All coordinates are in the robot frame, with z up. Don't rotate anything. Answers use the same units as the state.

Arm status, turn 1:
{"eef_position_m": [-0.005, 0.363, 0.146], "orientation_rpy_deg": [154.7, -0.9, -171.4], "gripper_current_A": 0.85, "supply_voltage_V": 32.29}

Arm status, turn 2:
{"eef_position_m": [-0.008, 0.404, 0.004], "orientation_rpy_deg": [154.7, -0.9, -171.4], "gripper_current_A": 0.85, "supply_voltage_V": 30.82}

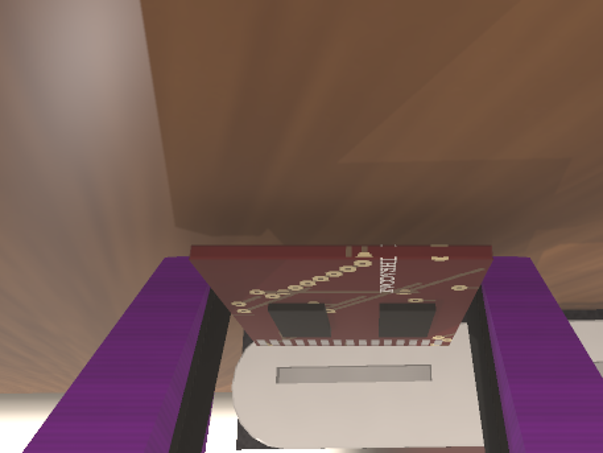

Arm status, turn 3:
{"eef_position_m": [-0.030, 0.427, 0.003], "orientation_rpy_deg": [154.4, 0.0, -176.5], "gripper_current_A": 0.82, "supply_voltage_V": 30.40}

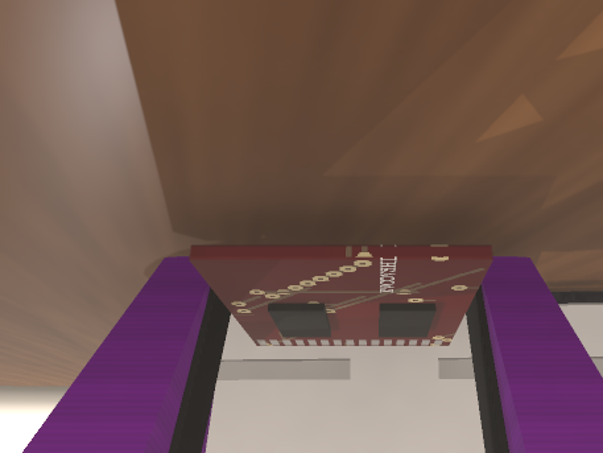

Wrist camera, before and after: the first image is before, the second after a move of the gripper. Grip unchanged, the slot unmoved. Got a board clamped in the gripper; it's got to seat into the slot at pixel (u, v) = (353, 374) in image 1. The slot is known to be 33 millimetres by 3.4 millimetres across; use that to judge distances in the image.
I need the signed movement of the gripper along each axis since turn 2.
[-0.022, 0.023, -0.001]
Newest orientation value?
[154.4, 0.0, -176.5]
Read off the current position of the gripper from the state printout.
[-0.030, 0.427, 0.003]
